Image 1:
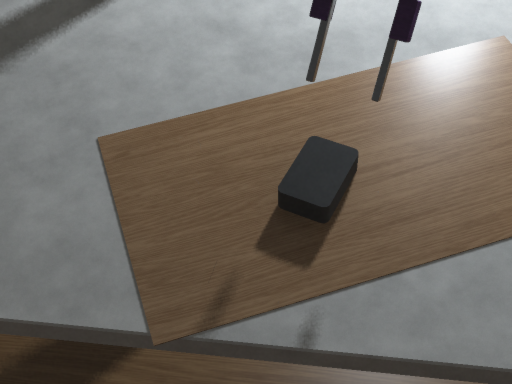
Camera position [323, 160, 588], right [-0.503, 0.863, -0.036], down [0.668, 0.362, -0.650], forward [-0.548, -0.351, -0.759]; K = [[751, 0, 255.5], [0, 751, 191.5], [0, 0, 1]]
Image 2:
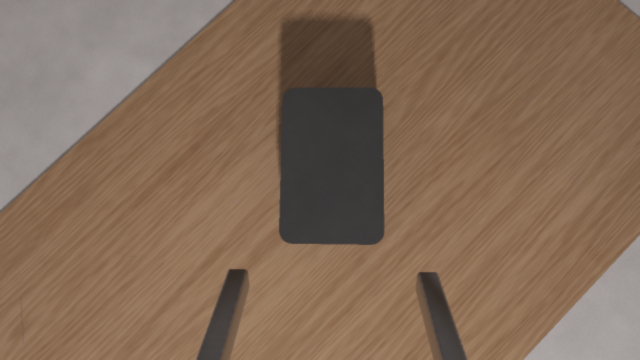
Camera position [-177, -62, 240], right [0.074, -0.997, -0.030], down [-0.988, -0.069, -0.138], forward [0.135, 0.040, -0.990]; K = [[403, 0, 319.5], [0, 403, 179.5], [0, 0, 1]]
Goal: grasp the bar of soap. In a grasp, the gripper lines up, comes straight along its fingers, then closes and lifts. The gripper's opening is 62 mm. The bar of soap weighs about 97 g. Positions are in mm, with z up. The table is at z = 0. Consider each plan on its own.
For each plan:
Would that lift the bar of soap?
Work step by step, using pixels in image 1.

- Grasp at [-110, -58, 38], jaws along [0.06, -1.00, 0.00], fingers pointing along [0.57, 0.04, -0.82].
Open fingertips: [277, 170] and [336, 190]
Their height above the table: 38 mm
Way in: clear.
Between the pads: nothing. They close 13 mm short of it.
Answer: No.

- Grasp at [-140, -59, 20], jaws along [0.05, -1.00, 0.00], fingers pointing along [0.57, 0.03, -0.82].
Open fingertips: [292, 163] and [348, 182]
Their height above the table: 20 mm
Way in: clear.
The fingers overlap it by 10 mm from their tips.
Width at the pads: 55 mm
Once gripped, the pads press on it head-on.
Weight: about 97 g
Center of mass: [318, 178]
The pads can hold that.
Answer: Yes.

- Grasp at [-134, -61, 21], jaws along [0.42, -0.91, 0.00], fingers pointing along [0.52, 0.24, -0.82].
Open fingertips: [284, 173] and [345, 176]
Their height above the table: 21 mm
Way in: a finger hits the bar of soap at [347, 168].
Answer: No.

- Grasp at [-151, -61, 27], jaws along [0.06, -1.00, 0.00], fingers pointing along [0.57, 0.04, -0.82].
Open fingertips: [295, 151] and [351, 169]
Their height above the table: 27 mm
Way in: clear.
The fingers overlap it by 1 mm from their tips.
They meet a corner or a slope.
That's too steep for friction to hold.
Answer: No.

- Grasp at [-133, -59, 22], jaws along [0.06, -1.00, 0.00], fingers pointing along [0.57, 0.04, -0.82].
Open fingertips: [288, 166] and [344, 185]
Their height above the table: 22 mm
Way in: clear.
The fingers overlap it by 7 mm from their tips.
Width at the pads: 55 mm
Once gripped, the pads press on it head-on.
Weight: about 97 g
Center of mass: [318, 178]
The pads can hold that.
Answer: Yes.

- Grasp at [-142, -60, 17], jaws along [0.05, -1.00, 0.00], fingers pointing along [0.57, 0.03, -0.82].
Open fingertips: [292, 163] and [347, 182]
Their height above the table: 17 mm
Way in: clear.
The fingers overlap it by 13 mm from their tips.
Width at the pads: 55 mm
Once gripped, the pads press on it head-on.
Weight: about 97 g
Center of mass: [318, 178]
The pads can hold that.
Answer: Yes.
